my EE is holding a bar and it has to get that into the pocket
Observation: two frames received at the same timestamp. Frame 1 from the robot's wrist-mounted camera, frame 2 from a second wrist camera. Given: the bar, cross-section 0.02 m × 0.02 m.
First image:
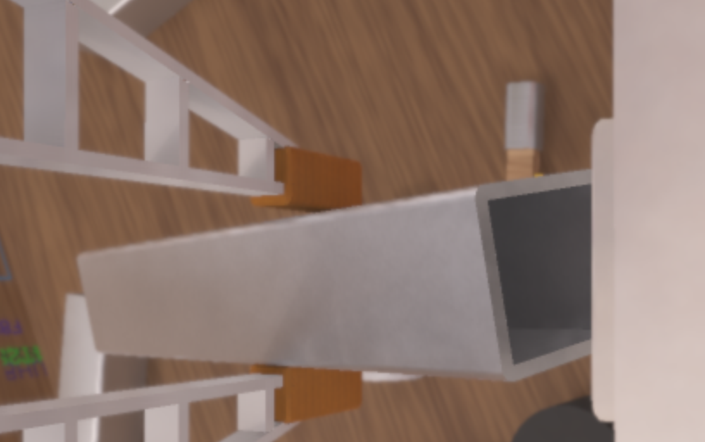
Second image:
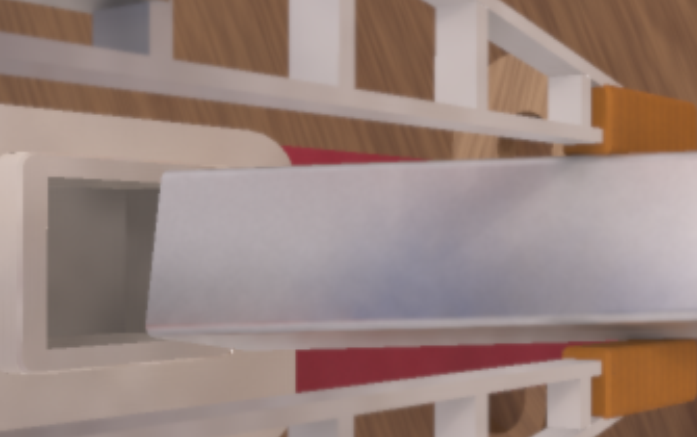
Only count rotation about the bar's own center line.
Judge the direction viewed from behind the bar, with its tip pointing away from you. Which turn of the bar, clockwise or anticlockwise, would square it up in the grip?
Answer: Anticlockwise
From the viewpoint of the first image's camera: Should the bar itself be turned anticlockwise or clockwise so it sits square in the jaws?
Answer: Clockwise
